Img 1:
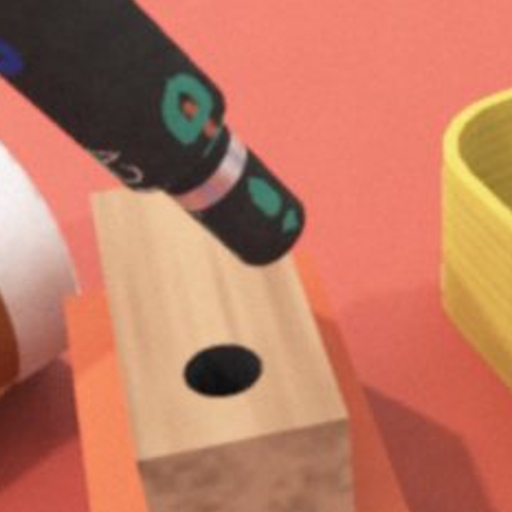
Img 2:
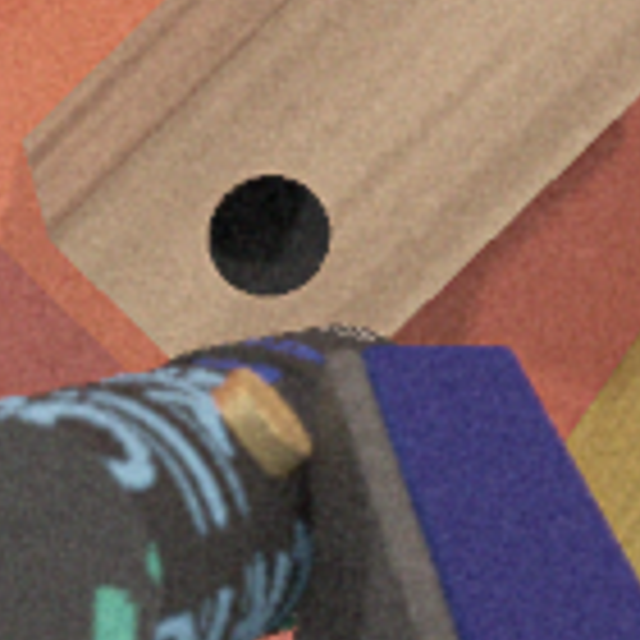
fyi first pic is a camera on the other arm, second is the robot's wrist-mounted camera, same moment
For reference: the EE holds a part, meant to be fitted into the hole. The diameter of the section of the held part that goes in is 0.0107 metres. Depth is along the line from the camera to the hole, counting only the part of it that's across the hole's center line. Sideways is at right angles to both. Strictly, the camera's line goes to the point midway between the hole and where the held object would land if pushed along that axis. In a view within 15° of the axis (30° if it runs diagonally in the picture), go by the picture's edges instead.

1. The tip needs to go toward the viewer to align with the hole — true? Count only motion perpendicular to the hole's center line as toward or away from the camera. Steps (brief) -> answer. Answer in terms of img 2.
Img 2: tip at (399, 418), hole at (269, 236)
Img 1: tip at (272, 232), hole at (222, 370)
Let g be the gap along the axis, d the offset away from img 2's camera, and s the offset to the right in img 2
s ≈ 1.9 mm
In img 2 it looks 16.4 mm out along the axis: 0.4 g + 0.92 d - 0.01 s = 16.4
In img 1 it looks 16.1 mm out along the axis: 0.75 g - 0.13 d + 0.65 s = 16.1
Solving: g = 21.3 mm, d = 8.6 mm
Answer: yes

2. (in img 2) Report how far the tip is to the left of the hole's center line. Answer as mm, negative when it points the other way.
-1.9

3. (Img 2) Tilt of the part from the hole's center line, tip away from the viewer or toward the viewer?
away
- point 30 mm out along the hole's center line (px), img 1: (193, 184)
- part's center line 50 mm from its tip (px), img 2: (231, 489)
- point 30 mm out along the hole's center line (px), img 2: (353, 387)
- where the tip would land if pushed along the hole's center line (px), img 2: (334, 307)
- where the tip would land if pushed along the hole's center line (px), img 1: (286, 359)

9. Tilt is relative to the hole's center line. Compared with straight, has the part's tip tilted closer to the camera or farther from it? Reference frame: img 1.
Farther from the camera.

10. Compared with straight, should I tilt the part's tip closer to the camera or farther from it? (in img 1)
Closer to the camera.
